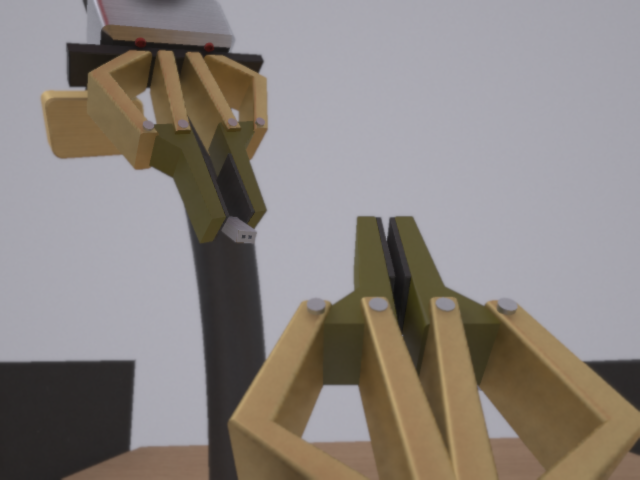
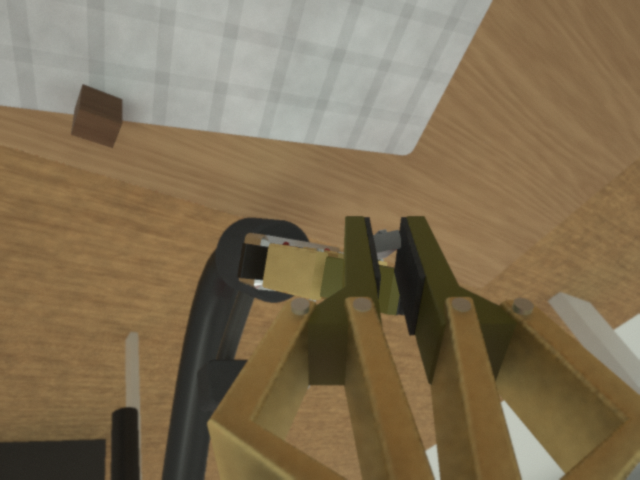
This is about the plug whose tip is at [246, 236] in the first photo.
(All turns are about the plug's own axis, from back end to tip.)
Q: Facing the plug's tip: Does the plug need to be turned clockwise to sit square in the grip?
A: No

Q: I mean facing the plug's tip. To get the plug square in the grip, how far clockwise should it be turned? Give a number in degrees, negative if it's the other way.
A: -13.5

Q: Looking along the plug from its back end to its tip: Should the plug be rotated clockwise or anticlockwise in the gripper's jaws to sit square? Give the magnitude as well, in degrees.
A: 13.5° clockwise

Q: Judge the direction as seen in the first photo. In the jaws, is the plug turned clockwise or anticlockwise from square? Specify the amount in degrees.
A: 13.5° clockwise
